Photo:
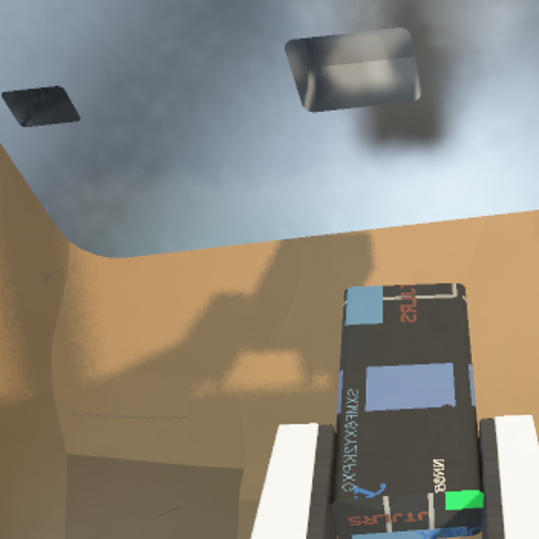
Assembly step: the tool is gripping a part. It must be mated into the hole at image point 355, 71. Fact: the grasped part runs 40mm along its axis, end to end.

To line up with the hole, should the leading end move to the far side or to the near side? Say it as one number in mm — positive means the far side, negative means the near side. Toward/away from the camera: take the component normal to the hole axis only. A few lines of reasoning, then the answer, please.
Leading end at (406, 311), hole at (355, 71)
Gap along the axis ≈ 27.3 mm
Pushed straight in, it lands at (406, 212)
Its miss has a component of 136.1 px to the far side
Scale that way ≈ 4.39 px/mm
Offset = 136.1 / 4.39 = 31.0 mm
Answer: -31.0
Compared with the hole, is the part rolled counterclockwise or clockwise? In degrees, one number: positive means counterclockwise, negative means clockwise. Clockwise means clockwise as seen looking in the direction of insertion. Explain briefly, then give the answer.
Across its leading end, its midline runs from (347, 314) to (465, 309)
Matched to the hole, that would run from (348, 319) to (464, 304)
So it's rolled about 7° clockwise
Answer: -7
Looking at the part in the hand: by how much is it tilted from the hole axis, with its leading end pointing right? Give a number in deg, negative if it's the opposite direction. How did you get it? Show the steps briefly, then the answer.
Leading end at (406, 311)
30 mm back along its center line: (409, 458)
If it were straight, that would be at (406, 457)
The difference has a component of 3.0 px right
At about 6.65 px/mm, that's 3.0 / 6.65 = 0.5 mm
Its back end leans asin(0.5 / 30) = 1° that way, so its leading end points left
Answer: -1
